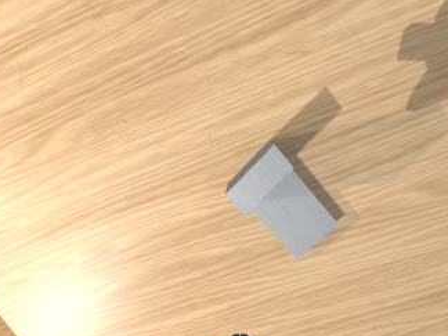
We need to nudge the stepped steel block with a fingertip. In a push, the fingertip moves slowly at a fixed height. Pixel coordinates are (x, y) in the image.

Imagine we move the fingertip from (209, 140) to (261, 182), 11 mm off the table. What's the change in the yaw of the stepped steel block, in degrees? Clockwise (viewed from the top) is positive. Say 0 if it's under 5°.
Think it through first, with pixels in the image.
In the image, it goes mostly right.
The center of mass is at (271, 191).
The push's line passes through the center of mass.
Pushing right, through the center of mass, slides it with almost no turn.
Answer: 0
